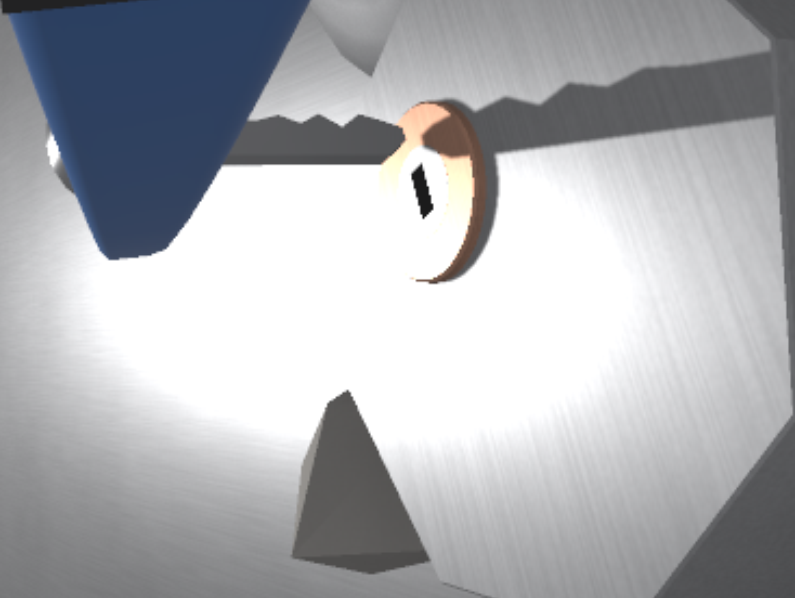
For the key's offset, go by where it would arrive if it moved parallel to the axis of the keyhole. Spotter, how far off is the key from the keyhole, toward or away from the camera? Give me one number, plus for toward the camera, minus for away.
-3 mm
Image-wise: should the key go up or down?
Down
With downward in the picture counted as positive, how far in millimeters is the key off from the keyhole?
-7 mm
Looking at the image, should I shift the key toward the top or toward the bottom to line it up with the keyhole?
Shift it toward the bottom of the image.
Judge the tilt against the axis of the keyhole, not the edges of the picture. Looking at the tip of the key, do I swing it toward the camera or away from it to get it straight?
Away
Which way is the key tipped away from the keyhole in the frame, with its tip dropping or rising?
rising
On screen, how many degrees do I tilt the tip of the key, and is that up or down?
3°, down
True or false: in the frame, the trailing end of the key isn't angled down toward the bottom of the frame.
False
